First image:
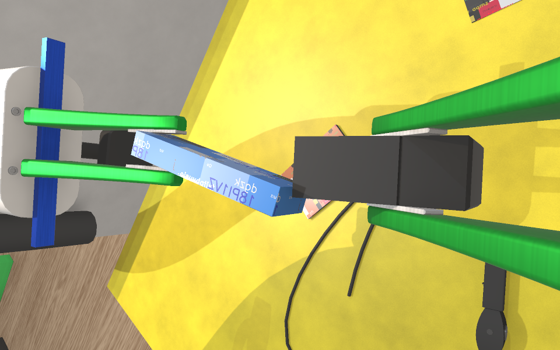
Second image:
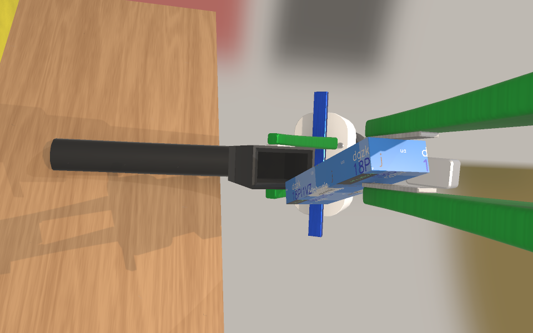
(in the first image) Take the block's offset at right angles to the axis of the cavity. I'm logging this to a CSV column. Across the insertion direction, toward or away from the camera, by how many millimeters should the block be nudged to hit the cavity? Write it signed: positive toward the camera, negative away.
-12.1
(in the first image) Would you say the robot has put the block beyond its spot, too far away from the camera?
No
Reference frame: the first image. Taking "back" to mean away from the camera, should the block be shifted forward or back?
back
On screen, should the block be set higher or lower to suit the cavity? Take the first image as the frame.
higher
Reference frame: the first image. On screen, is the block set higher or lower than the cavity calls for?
lower
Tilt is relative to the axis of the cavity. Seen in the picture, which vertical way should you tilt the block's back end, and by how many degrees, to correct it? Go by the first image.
Down, 15°
